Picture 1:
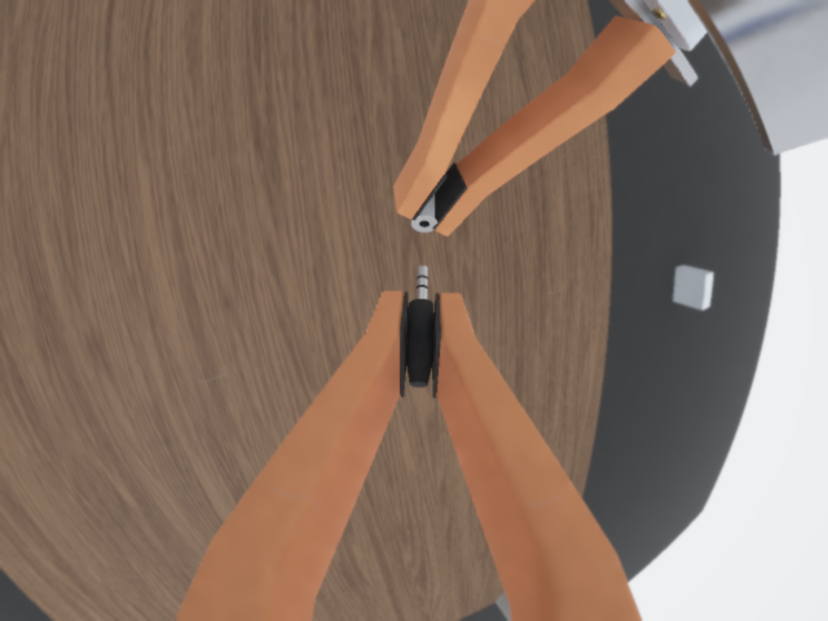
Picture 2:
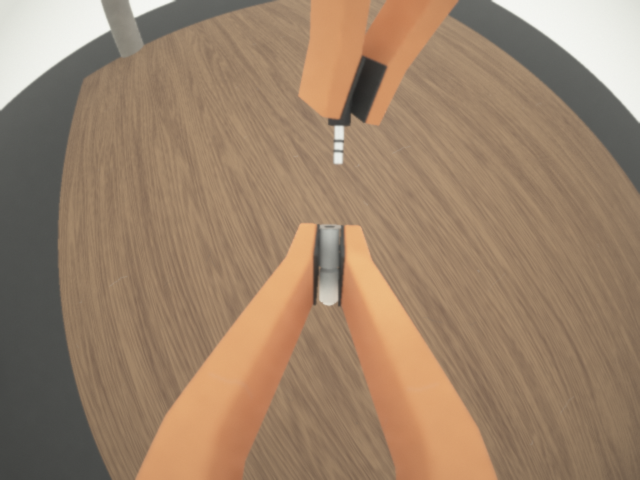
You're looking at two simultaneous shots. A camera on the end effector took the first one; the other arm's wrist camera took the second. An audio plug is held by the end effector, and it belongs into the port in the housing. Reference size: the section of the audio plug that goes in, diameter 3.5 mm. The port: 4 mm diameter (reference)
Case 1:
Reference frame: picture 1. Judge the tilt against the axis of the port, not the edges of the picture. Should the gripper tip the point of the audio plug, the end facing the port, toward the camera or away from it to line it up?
Toward the camera

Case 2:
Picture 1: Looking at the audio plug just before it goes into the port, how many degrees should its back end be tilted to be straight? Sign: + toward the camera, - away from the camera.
-2°

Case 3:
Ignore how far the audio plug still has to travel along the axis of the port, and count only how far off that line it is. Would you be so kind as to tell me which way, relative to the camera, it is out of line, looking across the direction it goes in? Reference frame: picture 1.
Toward the camera
